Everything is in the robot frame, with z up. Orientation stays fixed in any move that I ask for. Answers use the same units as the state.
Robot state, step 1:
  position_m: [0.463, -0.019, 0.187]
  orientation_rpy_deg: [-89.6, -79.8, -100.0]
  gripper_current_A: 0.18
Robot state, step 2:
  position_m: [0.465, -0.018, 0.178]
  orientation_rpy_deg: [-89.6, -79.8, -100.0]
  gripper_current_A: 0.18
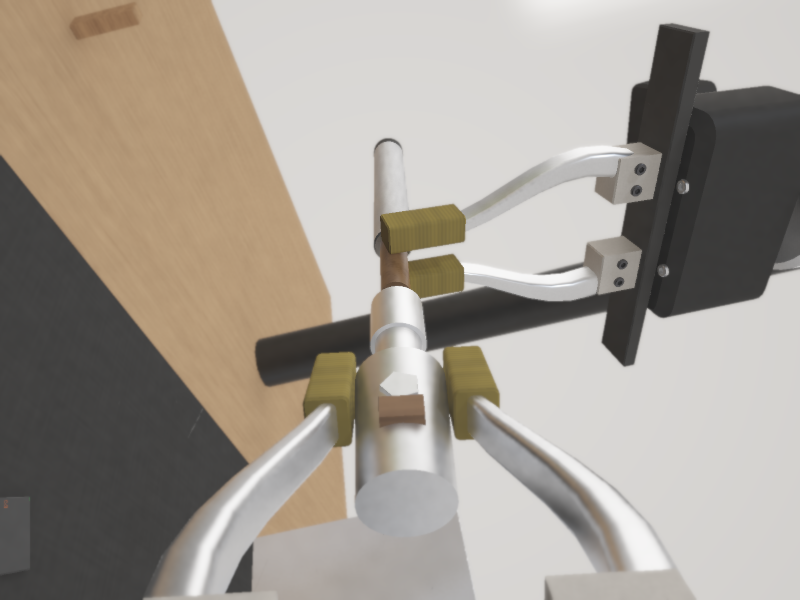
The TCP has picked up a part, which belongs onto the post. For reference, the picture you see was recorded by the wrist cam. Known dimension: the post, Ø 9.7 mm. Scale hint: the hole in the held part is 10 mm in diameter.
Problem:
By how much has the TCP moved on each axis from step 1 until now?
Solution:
[0.002, 0.001, -0.009]
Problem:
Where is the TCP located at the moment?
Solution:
[0.465, -0.018, 0.178]
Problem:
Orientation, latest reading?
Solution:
[-89.6, -79.8, -100.0]
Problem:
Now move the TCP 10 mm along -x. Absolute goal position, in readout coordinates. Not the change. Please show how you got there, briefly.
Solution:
Now at [0.465, -0.018, 0.178]
Move by [-0.010, 0.000, 0.000]
x: 0.465 - 0.010 = 0.455
y: -0.018 + 0.000 = -0.018
z: 0.178 + 0.000 = 0.178
So: [0.455, -0.018, 0.178]
